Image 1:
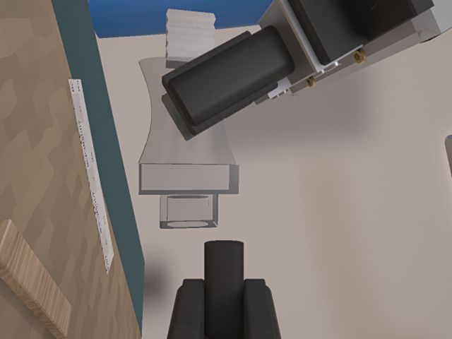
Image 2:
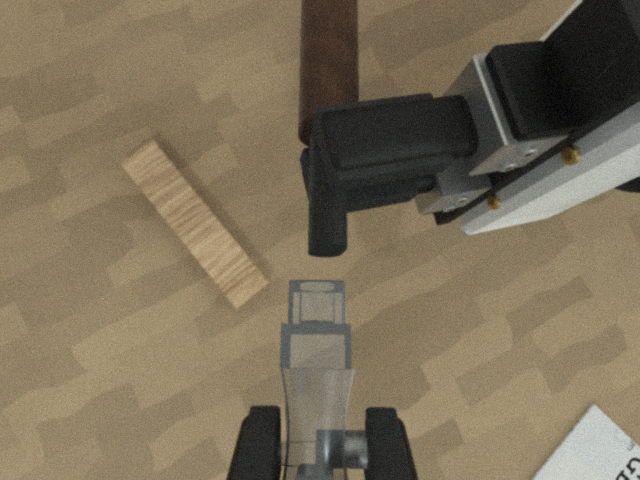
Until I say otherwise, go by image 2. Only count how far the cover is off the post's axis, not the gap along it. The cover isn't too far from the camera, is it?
Yes, it is.

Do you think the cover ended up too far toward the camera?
No

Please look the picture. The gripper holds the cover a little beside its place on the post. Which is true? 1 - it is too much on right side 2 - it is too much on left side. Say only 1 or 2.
2

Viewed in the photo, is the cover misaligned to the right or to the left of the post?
Left
